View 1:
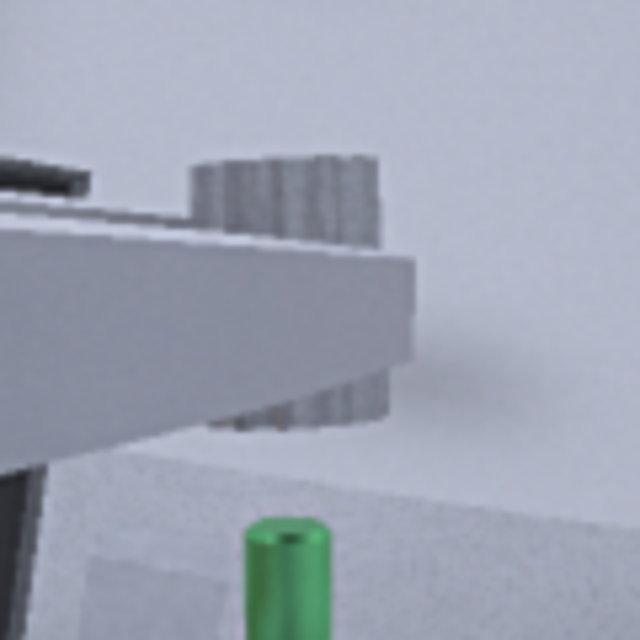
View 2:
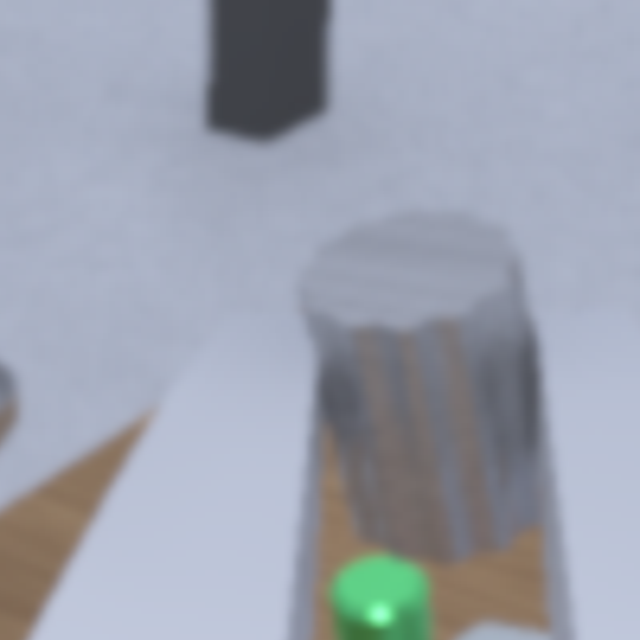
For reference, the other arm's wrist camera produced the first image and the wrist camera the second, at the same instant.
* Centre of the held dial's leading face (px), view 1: (295, 419)
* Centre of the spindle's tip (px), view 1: (288, 525)
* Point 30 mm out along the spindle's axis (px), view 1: (288, 201)
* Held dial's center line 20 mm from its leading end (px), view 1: (284, 190)
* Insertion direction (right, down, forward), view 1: [0.00, 1.00, 0.03]
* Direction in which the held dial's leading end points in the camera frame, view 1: [0.05, 1.00, -0.05]
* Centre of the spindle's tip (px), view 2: (378, 582)
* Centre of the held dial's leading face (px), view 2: (451, 497)
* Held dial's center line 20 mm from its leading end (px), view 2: (413, 292)
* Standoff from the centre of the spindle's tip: 11 mm
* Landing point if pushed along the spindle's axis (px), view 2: (457, 601)
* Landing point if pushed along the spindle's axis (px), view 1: (295, 545)
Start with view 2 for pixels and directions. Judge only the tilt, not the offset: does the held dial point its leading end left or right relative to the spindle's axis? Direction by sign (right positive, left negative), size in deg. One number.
5.5
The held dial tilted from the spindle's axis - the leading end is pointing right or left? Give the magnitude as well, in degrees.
Right, 5.5°
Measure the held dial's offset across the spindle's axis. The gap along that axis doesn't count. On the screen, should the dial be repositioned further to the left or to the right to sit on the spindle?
It should be repositioned further to the left.
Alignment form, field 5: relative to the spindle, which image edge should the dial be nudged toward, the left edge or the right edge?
Left edge
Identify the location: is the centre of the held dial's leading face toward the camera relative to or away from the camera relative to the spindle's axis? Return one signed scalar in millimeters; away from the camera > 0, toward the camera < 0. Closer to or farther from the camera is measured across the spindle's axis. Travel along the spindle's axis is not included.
-3
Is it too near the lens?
Yes
